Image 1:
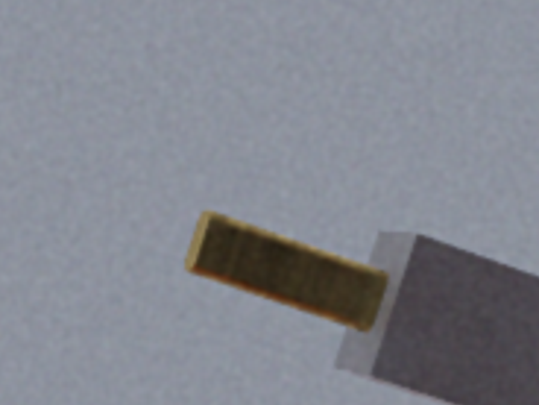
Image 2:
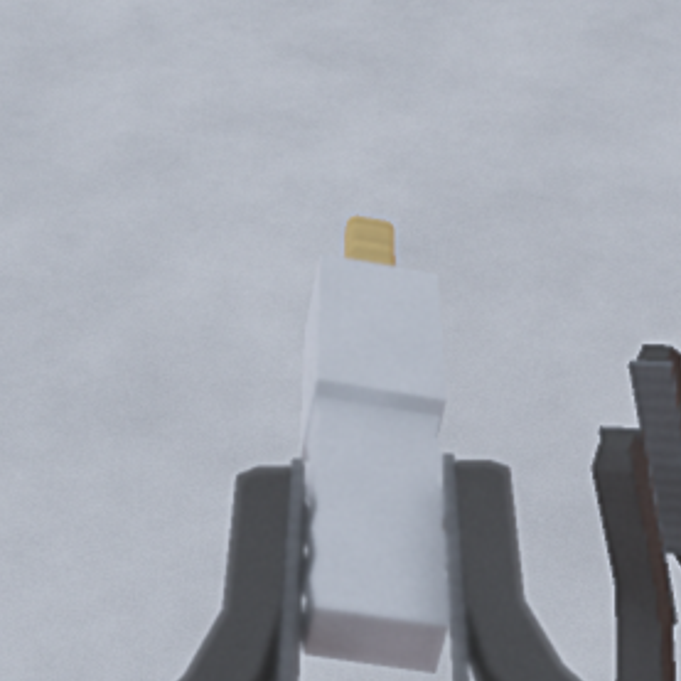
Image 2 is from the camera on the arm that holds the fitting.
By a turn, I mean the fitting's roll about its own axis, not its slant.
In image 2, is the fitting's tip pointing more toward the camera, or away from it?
Away
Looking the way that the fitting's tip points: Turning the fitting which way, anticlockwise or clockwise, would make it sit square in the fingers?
Anticlockwise
